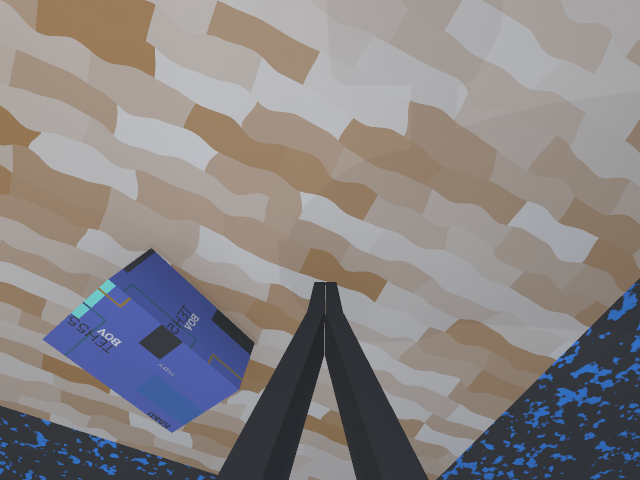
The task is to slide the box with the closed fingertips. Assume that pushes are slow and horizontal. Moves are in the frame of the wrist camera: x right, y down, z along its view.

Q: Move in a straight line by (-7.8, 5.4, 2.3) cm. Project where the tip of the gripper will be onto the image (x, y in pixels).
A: (188, 387)

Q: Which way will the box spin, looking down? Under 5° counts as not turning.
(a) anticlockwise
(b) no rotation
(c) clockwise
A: c

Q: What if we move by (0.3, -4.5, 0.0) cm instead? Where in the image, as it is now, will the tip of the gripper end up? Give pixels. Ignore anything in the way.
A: (331, 211)

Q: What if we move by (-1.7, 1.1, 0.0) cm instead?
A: (291, 324)
